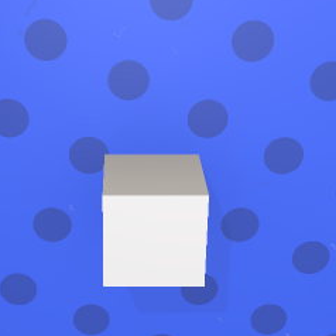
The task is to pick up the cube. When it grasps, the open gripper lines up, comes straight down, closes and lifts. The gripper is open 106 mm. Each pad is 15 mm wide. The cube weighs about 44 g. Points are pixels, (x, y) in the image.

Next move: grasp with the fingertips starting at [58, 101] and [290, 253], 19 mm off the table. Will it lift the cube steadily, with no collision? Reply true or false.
false
